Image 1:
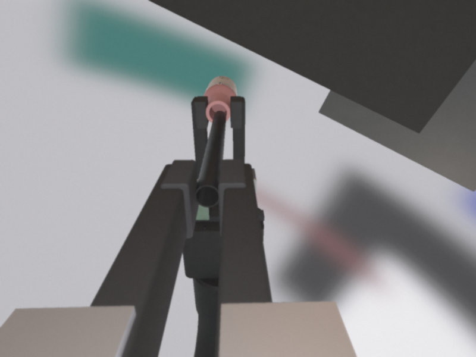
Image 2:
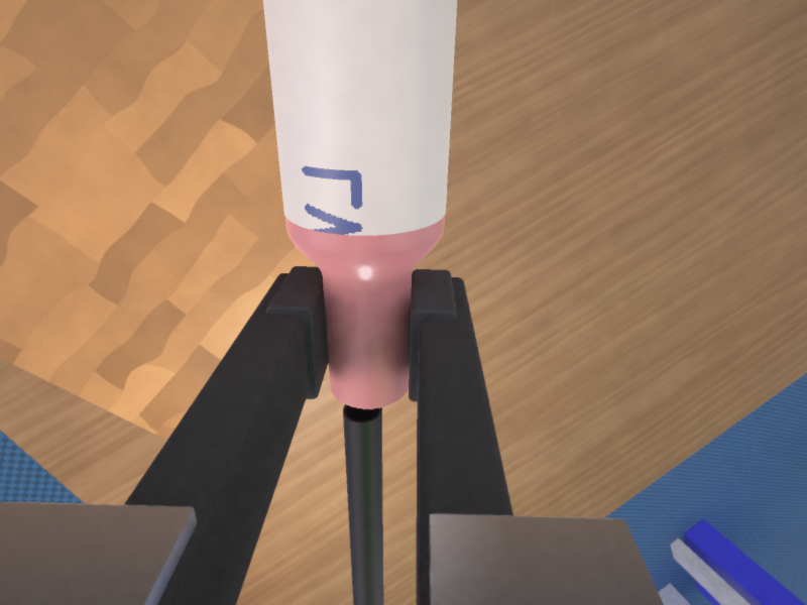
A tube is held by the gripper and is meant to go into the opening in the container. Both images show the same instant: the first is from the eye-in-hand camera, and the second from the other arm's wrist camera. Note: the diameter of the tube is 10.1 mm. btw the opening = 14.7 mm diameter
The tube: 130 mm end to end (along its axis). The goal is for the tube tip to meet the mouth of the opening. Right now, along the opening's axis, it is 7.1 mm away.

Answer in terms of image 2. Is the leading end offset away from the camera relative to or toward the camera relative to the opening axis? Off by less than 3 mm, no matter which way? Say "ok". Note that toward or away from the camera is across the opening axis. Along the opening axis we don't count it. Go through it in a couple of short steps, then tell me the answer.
Image 2: leading end at x=362, y=409, opening at x=369, y=384
Image 1: leading end at x=220, y=116, opening at x=218, y=113
Let g be the gap along the axis, d the offset away from image 2's camera, and s the offset to the right in image 2
s ≈ -2.0 mm
In image 2 it looks 6.4 mm out along the axis: 0.8 g - 0.6 d - 0.01 s = 6.4
In image 1 it looks 2.6 mm out along the axis: 0.23 g - 0.97 d + 0.11 s = 2.6
Solving: g = 7.0 mm, d = -1.2 mm
Answer: ok
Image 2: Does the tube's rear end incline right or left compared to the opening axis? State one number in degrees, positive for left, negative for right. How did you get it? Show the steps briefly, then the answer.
Leading end at x=362, y=409
50 mm back along its center line: x=366, y=538
If it were straight, that would be at x=366, y=538
The difference has a component of 0.0 px left
At about 3.31 px/mm, that's 0.0 / 3.31 = 0.0 mm
Its rear end leans asin(0.0 / 50) = 0° that way
Answer: 0
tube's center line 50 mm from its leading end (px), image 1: x=217, y=135
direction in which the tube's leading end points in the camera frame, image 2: [0.02, -0.89, -0.45]
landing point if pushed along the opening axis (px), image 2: x=361, y=387
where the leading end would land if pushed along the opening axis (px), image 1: x=220, y=114
